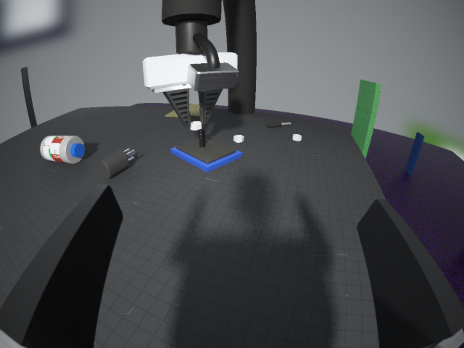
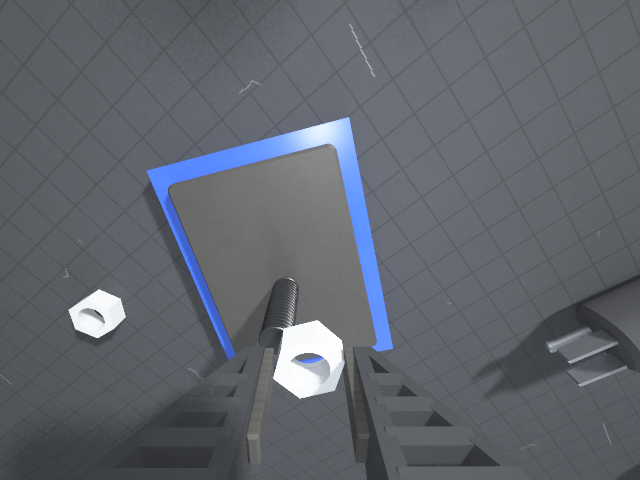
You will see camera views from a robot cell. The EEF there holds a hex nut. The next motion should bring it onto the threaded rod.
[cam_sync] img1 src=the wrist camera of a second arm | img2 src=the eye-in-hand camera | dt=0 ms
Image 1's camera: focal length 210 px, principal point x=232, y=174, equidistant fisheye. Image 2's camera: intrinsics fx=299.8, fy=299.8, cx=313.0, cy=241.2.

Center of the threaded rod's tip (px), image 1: x=201, y=128
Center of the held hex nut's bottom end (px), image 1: x=195, y=128
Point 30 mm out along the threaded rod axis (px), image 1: x=200, y=109
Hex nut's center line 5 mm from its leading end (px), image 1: x=195, y=125
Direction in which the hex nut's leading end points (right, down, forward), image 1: [0.00, 0.85, 0.53]
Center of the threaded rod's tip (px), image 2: x=275, y=341
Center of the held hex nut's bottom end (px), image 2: x=308, y=347
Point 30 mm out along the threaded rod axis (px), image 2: x=253, y=449
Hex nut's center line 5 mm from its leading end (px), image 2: x=308, y=360
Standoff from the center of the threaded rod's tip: 1.7 mm
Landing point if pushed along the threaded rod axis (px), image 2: x=309, y=343
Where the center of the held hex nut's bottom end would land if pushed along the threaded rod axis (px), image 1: x=195, y=129

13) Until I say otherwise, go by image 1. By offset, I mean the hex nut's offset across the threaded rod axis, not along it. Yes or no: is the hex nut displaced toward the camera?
Yes

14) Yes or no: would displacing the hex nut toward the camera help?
No

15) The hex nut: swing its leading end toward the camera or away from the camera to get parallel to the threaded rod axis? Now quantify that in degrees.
Toward, 2°

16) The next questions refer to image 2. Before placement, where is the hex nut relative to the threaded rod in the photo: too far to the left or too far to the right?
It's too far to the right.

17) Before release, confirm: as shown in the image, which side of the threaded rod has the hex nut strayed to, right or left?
Right
